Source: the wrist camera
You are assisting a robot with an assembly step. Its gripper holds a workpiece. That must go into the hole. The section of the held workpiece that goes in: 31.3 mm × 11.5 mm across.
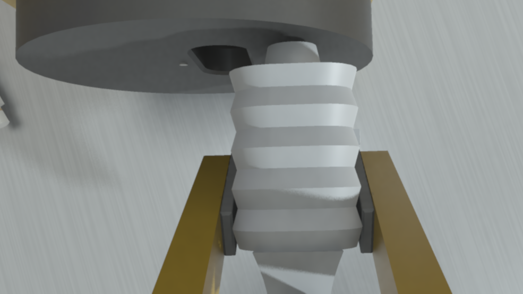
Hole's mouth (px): (224, 61)
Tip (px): (292, 56)
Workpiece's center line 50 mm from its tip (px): (298, 283)
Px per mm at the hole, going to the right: 4.1
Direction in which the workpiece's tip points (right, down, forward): [-0.02, -1.00, 0.08]
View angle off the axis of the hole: 78 deg
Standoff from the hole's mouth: 1.5 mm
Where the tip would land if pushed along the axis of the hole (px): (291, 49)

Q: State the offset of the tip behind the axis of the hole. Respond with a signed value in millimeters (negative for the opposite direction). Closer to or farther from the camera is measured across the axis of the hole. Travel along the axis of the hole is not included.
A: -11.0

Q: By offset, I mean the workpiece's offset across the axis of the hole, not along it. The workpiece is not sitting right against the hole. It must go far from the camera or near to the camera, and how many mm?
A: Far from the camera, by 11.0 mm.

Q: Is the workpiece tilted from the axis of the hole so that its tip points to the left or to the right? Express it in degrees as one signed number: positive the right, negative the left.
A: 0

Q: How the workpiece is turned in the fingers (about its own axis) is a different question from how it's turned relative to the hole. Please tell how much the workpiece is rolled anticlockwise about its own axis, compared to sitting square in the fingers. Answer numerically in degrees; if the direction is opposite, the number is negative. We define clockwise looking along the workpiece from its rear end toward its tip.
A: 0

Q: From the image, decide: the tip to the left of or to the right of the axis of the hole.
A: Right

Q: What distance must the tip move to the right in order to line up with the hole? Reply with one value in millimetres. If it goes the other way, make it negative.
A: -15.8
